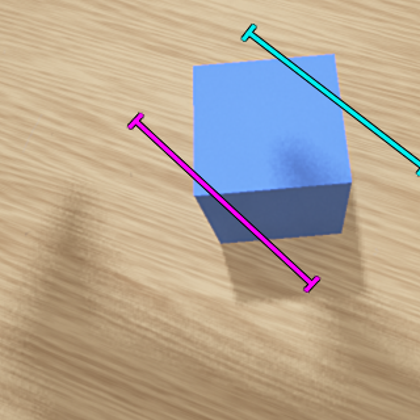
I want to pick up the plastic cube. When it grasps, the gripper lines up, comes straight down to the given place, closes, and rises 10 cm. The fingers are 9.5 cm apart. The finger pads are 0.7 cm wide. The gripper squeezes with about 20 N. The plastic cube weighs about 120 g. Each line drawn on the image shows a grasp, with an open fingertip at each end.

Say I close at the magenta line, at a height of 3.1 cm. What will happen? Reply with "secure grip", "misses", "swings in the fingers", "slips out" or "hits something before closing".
slips out
